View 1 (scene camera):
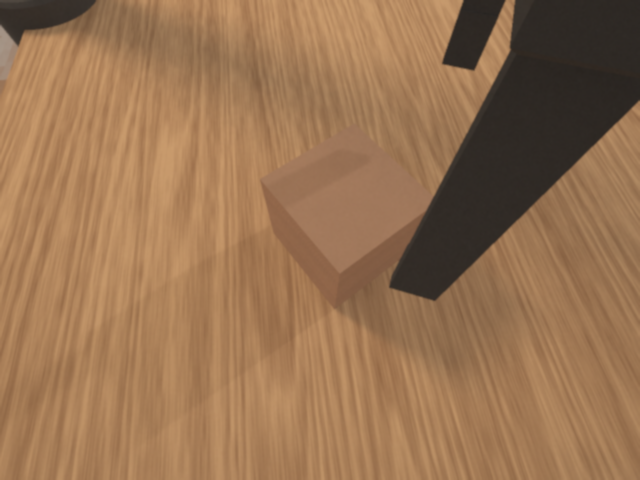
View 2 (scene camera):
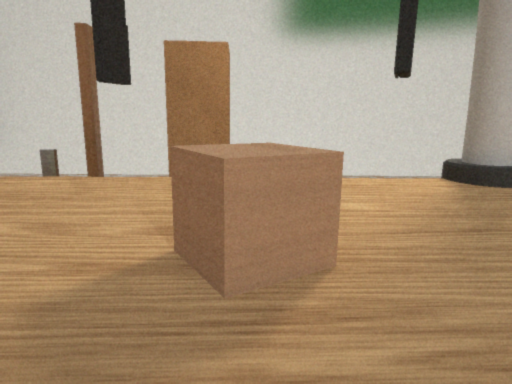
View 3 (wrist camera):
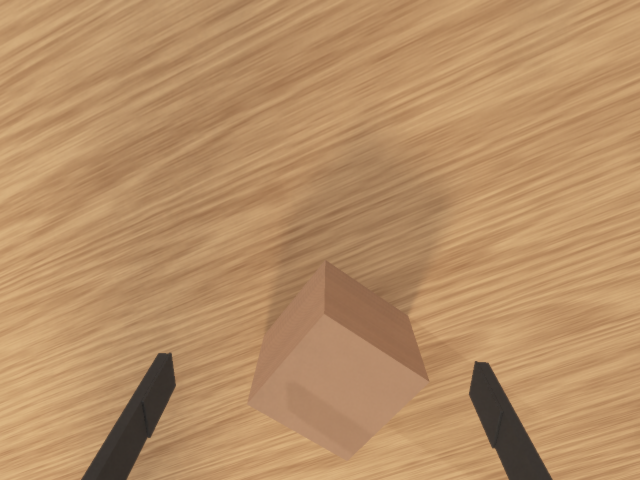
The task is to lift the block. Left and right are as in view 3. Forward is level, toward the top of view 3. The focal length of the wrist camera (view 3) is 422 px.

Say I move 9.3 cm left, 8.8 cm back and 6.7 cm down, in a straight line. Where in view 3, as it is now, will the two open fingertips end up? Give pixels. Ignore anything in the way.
[73, 415] and [252, 420]

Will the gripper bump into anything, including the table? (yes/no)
yes

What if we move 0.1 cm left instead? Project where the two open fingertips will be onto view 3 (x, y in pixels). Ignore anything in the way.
[171, 369] and [469, 377]

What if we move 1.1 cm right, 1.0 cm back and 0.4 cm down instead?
[210, 384] and [493, 392]

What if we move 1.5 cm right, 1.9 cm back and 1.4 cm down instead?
[230, 385] and [492, 393]

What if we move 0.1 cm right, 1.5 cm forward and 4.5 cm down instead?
[207, 275] and [446, 281]
